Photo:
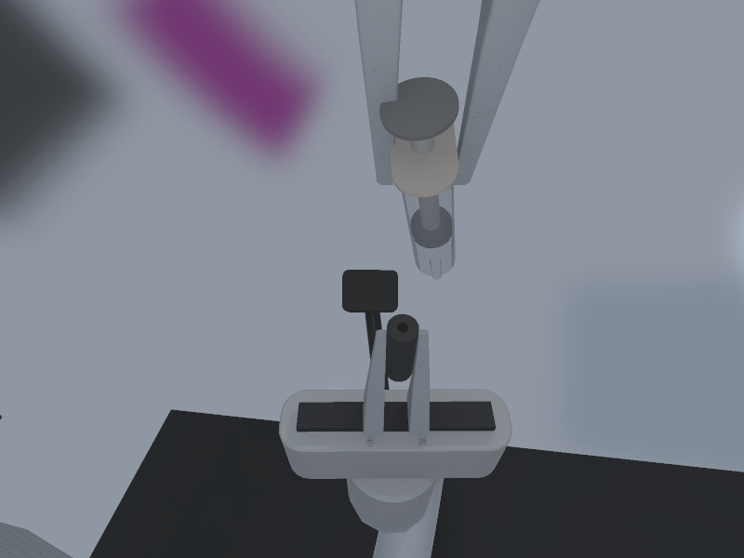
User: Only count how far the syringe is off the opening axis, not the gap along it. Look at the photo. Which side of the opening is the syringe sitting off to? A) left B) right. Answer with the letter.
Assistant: B
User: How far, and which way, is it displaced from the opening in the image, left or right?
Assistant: 12.4 mm right
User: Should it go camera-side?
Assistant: Yes.
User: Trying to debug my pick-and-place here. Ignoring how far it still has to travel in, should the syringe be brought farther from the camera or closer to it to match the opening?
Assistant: Closer
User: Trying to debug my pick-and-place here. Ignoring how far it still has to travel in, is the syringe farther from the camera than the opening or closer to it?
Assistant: Farther
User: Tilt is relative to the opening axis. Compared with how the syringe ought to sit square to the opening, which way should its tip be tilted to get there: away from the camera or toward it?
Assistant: Toward it
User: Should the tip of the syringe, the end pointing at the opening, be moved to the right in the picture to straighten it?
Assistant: No
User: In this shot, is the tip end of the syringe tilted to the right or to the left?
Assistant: It's tilted to the right.
